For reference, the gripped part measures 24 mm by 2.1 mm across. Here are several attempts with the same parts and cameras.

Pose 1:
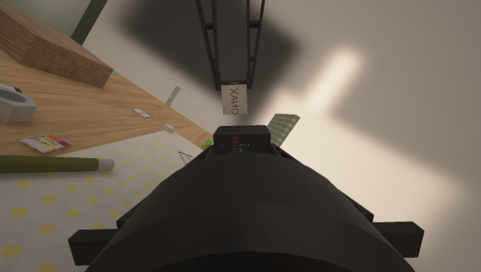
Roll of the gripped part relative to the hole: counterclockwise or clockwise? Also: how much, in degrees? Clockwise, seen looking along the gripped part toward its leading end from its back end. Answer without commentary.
0 deg
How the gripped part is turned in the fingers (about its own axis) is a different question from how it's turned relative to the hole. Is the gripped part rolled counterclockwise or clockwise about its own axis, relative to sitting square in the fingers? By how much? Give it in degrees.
0 deg
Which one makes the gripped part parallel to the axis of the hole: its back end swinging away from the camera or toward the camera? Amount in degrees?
1 deg away
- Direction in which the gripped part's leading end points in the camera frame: [0.04, 0.96, 0.27]
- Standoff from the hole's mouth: 11.6 mm

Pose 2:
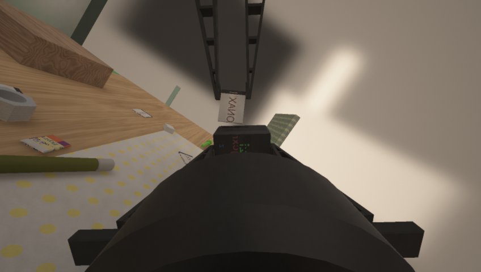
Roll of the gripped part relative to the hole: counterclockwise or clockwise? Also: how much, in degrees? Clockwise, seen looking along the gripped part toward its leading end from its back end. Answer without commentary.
0 deg
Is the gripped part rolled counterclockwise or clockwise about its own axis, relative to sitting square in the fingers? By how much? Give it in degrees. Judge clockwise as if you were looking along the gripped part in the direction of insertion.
1 deg counterclockwise
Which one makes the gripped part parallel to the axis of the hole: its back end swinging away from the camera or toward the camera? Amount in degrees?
20 deg toward
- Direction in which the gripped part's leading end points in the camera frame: [-0.11, 0.99, -0.11]
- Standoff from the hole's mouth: 4.6 mm

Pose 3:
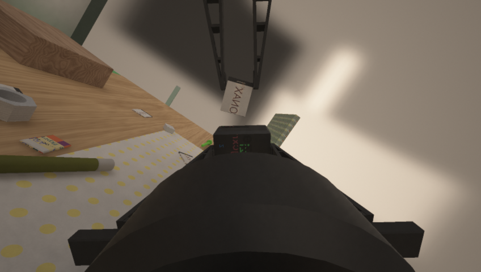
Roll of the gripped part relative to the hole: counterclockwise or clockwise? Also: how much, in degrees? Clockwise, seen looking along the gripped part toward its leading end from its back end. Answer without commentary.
6 deg counterclockwise
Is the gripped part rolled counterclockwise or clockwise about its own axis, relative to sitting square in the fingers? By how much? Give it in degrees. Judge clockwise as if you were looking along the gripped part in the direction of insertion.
7 deg counterclockwise
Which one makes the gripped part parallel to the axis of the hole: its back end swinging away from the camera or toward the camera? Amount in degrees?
9 deg toward
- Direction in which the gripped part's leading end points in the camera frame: [-0.25, 0.96, 0.08]
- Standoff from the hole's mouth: 13.6 mm

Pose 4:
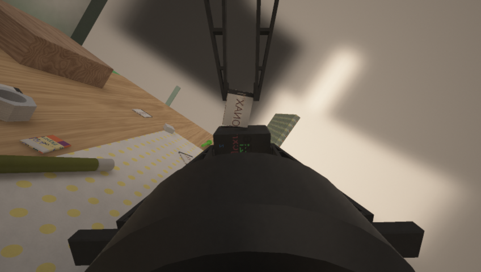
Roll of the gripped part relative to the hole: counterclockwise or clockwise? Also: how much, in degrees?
21 deg counterclockwise
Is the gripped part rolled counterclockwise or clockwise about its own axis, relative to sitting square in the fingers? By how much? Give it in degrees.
21 deg counterclockwise
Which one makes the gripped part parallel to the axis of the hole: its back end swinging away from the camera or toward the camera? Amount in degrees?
1 deg away
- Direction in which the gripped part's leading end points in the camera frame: [-0.19, 0.95, 0.25]
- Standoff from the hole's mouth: 2.9 mm

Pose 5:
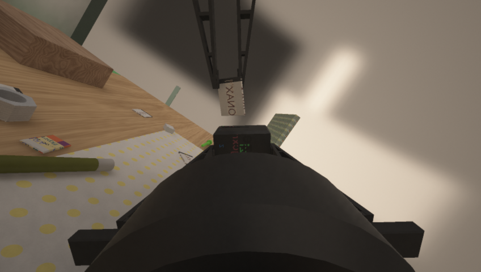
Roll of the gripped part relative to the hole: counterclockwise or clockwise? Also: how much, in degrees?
29 deg clockwise
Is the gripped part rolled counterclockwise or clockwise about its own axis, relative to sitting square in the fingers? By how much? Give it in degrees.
29 deg clockwise
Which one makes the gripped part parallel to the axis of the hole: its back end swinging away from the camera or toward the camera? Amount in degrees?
0 deg
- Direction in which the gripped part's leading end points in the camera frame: [0.10, 0.97, 0.24]
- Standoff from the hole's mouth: 13.4 mm

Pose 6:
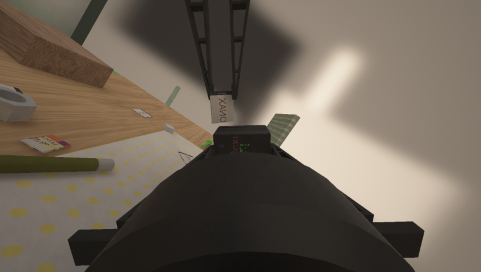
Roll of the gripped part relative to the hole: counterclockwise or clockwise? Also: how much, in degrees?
25 deg counterclockwise
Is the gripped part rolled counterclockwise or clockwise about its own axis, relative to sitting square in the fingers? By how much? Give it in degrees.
25 deg counterclockwise
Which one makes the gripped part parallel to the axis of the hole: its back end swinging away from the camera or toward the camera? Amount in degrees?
0 deg
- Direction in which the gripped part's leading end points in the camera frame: [0.03, 0.97, 0.24]
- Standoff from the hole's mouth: 2.1 mm
